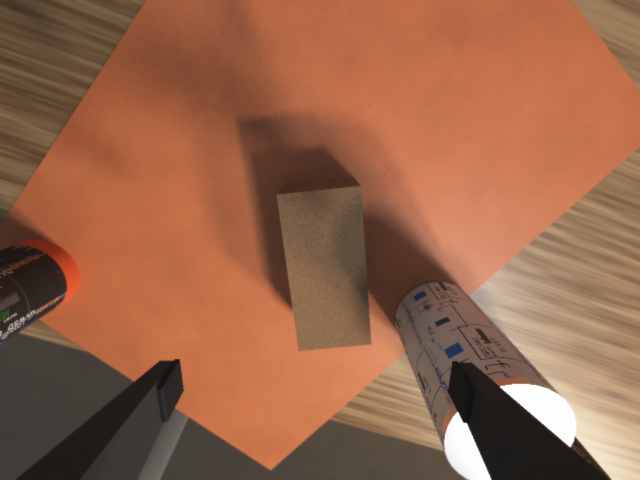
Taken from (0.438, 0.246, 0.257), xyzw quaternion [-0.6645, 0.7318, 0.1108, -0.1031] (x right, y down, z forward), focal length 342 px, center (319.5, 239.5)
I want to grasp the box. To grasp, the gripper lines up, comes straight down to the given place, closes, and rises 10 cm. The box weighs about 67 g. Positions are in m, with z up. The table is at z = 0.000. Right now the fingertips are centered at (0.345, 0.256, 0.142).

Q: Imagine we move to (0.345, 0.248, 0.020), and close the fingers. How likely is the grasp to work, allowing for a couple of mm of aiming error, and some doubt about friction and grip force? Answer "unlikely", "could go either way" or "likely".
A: likely
